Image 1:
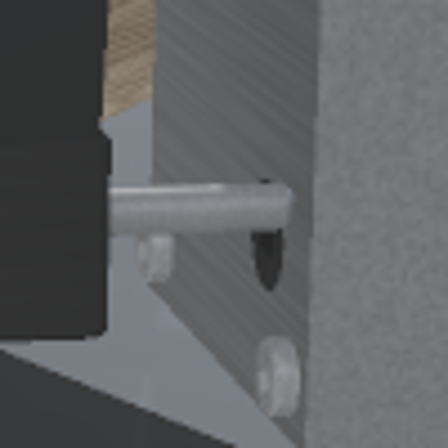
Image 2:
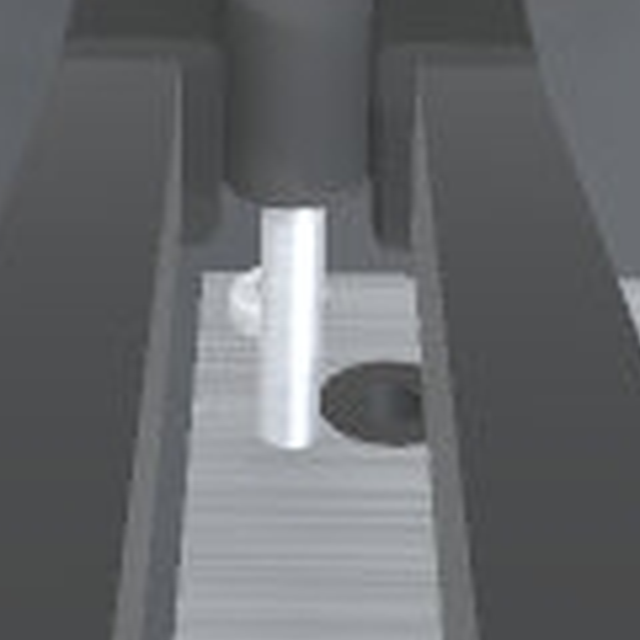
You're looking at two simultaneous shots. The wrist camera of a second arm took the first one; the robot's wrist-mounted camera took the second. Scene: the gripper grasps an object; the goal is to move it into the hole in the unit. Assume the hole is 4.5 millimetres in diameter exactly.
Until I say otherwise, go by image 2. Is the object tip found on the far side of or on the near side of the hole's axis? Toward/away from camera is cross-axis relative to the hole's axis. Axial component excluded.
near side

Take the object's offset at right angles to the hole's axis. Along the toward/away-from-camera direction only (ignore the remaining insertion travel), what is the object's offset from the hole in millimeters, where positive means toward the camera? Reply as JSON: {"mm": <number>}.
{"mm": 5}

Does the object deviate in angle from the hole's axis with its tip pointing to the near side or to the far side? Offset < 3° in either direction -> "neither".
neither

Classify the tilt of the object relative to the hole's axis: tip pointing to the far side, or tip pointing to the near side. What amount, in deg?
0.5° to the near side

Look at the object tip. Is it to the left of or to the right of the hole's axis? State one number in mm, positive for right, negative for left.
-7

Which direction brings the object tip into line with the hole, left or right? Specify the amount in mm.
7 mm right

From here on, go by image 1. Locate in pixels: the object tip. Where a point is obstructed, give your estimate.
(289, 205)

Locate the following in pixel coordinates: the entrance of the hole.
(267, 235)

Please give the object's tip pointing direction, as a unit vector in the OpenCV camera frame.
[0.89, -0.06, 0.45]

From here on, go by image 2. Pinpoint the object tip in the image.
(288, 438)

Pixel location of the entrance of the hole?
(391, 403)

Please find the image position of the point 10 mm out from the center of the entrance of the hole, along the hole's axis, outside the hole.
(396, 262)

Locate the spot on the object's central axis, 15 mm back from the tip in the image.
(294, 219)

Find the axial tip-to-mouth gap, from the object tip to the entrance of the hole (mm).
0

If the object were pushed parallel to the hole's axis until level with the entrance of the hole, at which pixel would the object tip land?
(288, 440)

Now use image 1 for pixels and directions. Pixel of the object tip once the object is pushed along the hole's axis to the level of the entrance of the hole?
(291, 205)

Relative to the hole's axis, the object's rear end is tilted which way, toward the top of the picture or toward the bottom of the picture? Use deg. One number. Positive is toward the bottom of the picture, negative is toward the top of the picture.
0.4
